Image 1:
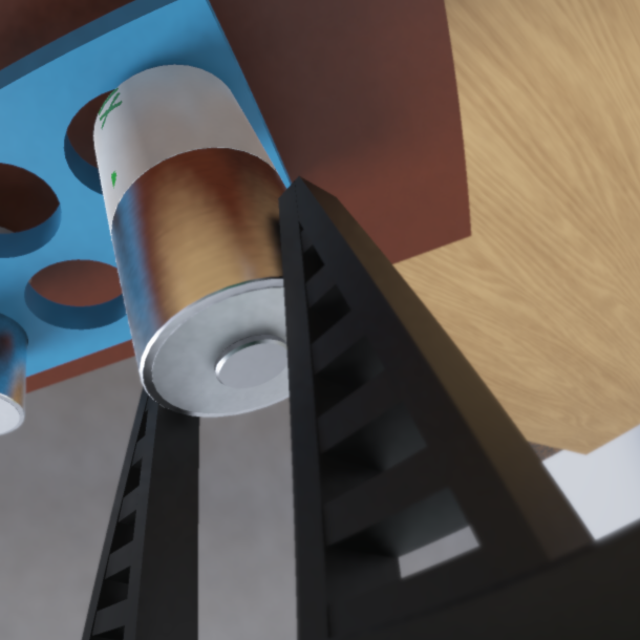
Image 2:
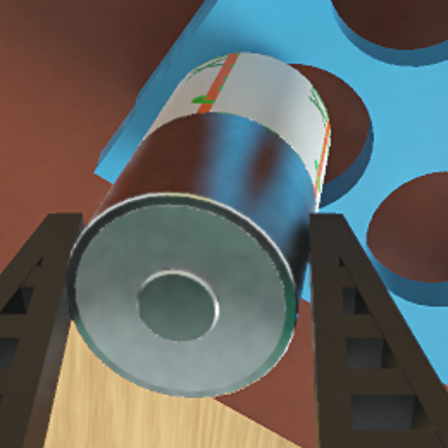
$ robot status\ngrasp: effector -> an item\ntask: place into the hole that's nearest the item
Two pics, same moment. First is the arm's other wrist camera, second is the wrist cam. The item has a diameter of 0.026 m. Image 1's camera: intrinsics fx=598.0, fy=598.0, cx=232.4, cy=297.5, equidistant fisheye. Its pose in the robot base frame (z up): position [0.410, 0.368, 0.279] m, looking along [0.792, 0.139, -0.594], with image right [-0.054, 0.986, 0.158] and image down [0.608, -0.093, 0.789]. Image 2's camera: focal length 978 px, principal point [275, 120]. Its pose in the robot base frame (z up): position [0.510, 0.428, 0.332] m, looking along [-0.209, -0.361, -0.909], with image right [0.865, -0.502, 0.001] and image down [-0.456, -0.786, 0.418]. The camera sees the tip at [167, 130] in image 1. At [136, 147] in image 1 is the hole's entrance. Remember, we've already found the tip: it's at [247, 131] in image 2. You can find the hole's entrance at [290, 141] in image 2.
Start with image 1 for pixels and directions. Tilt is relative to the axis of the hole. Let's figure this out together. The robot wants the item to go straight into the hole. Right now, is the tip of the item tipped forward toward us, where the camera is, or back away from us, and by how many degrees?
Back away from us, 4 degrees.

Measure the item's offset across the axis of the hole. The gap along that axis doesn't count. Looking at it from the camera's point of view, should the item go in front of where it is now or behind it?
behind

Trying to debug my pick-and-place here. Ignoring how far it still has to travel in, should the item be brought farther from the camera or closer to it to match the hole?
Farther

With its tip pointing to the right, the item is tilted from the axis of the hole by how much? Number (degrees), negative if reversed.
-7

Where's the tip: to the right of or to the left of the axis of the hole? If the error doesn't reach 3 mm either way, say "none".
right

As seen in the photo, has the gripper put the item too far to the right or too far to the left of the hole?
It has put it too far to the right.
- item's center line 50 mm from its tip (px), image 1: [251, 358]
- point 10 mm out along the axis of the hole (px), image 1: [139, 183]
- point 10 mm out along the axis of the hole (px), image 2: [291, 170]
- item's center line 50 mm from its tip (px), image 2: [179, 301]
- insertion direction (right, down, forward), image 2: [0.00, -0.42, 0.91]
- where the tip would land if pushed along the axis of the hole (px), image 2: [248, 126]
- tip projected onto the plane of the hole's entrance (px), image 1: [166, 124]
